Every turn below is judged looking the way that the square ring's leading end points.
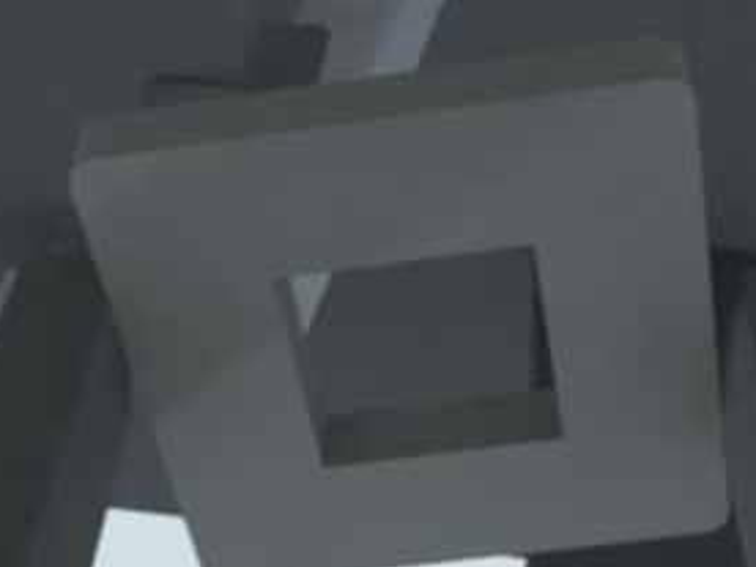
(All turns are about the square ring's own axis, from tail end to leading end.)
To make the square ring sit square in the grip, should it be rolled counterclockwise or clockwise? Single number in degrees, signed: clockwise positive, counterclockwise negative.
+10
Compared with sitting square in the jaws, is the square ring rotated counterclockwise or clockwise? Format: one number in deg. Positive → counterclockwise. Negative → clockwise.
+10
